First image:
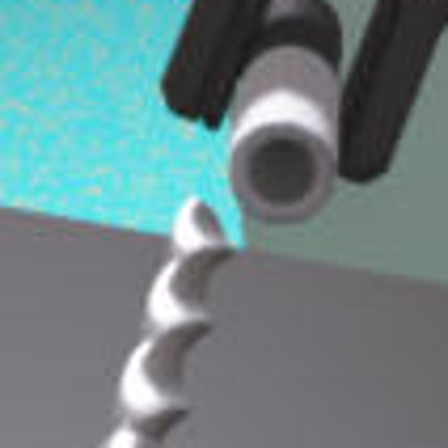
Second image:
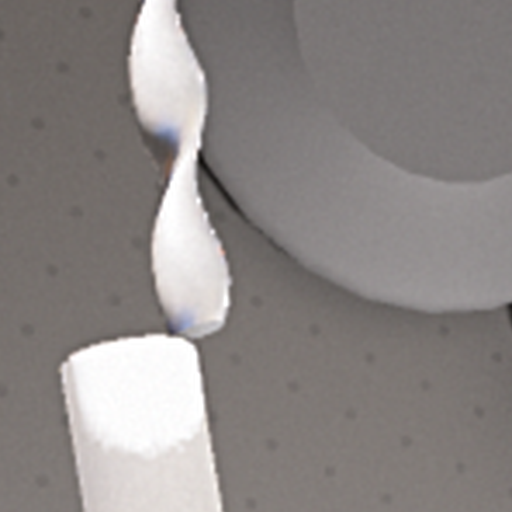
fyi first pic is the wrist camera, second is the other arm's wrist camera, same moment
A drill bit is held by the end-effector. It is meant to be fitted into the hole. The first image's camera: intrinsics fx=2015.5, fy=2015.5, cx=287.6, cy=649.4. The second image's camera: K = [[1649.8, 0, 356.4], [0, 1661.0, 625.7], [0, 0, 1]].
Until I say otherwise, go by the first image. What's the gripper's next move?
Tilt the drill bit's tail end 3.0 degrees right, pivoting on its leading end. Move the drill bit 6.2 mm right and 5.3 mm towards the camera. Then push it straight in.
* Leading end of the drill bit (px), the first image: (207, 227)
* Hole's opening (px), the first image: (281, 174)
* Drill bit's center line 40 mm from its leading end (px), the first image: (145, 426)
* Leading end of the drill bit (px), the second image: (197, 331)
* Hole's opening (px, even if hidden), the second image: (126, 355)
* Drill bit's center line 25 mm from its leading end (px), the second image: (161, 35)
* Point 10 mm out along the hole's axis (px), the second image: (105, 229)
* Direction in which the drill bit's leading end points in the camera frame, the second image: [0.13, 0.99, -0.09]
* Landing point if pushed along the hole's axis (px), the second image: (202, 361)
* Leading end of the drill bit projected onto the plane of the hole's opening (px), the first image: (209, 216)
